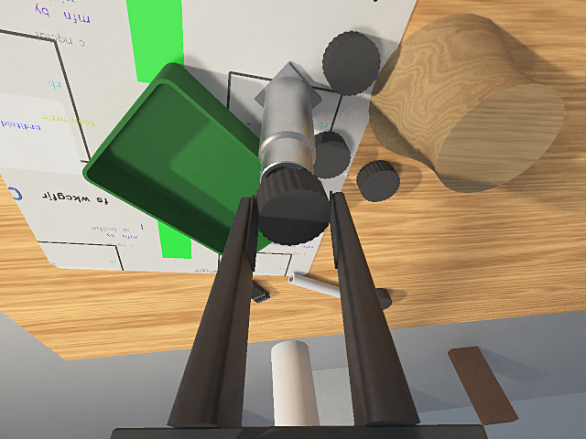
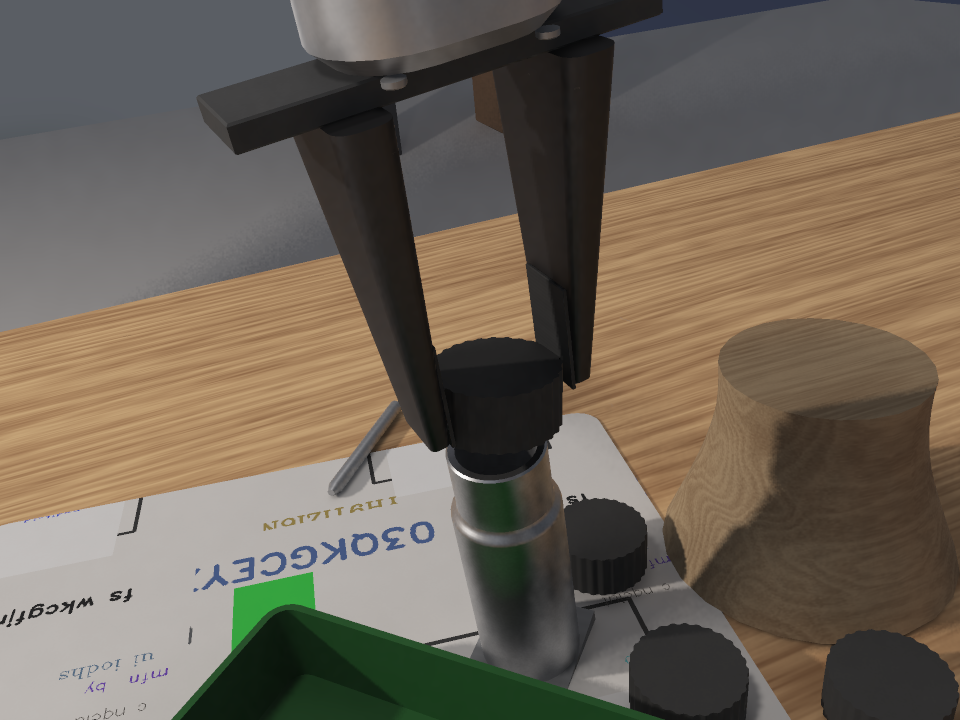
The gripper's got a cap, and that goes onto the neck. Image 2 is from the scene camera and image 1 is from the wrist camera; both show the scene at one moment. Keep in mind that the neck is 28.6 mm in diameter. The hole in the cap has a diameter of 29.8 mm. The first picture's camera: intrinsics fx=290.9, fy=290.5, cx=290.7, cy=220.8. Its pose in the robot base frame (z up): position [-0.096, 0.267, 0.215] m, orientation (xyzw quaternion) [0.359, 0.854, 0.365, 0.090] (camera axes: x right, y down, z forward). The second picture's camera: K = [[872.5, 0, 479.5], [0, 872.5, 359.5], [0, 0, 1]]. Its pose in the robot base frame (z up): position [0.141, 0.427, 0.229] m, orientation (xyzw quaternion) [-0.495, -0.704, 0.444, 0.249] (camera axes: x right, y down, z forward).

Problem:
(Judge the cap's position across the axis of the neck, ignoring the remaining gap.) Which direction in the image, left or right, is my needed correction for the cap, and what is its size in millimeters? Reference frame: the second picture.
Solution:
Left, 1.7 mm
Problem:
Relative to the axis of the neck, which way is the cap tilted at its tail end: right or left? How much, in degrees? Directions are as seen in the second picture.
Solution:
Right, 7°
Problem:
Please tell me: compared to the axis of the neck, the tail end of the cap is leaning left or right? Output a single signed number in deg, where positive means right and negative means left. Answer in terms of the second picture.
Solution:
7
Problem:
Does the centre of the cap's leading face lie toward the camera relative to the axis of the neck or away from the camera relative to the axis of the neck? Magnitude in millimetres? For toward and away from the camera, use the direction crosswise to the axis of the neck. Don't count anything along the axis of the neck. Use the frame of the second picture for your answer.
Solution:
Toward, 0.6 mm
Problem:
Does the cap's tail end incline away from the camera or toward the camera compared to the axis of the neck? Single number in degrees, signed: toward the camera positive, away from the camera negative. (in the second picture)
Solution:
-9
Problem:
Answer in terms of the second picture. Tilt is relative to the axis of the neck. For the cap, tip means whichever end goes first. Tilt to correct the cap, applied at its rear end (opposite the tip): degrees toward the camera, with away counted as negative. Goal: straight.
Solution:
9°
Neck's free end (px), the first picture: (287, 183)
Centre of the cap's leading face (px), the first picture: (289, 198)
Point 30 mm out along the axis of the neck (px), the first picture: (286, 227)
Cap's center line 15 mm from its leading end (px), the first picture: (294, 217)
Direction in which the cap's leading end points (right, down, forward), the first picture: [-0.17, -0.67, 0.72]
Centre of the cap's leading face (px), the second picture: (497, 419)
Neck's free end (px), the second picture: (495, 445)
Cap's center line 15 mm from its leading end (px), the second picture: (495, 370)
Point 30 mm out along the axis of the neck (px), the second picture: (480, 359)
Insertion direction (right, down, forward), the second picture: [0.14, 0.80, 0.59]
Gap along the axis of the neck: 9.6 mm
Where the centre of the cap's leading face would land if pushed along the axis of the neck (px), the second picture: (502, 445)
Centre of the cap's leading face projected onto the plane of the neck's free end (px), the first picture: (289, 185)
